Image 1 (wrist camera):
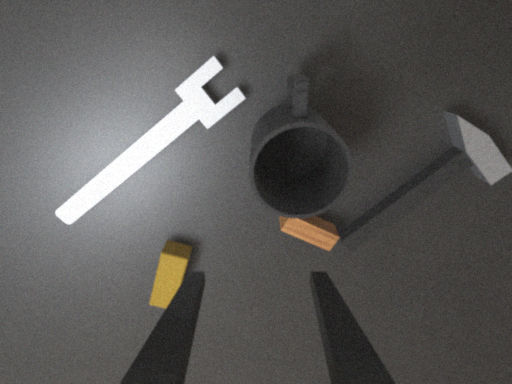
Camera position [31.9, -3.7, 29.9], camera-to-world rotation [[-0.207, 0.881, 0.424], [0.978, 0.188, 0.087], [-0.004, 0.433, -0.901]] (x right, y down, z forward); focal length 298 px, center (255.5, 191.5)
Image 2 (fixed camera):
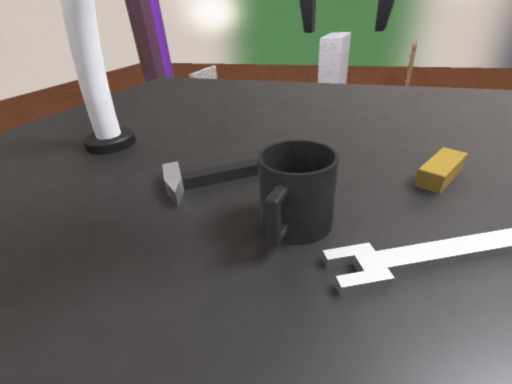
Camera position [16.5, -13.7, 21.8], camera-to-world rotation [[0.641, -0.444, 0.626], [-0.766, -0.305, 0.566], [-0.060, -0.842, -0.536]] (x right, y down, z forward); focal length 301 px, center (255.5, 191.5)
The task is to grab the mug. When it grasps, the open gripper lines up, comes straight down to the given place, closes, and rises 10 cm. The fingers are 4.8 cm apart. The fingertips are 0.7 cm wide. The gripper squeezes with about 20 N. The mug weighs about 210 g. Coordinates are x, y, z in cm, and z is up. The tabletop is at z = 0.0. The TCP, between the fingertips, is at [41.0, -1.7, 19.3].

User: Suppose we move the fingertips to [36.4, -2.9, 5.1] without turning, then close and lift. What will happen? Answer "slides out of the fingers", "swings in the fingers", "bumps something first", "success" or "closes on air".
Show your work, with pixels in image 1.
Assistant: Open fingertips: [226, 111] and [284, 111]
Their height above the table: 5.1 cm
Way in: a finger hits the mug at [292, 123].
Answer: bumps something first

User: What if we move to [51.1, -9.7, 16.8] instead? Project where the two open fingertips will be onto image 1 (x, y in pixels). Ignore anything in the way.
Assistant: [69, 347] and [142, 347]

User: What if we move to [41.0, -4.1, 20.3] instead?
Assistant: [145, 283] and [259, 283]
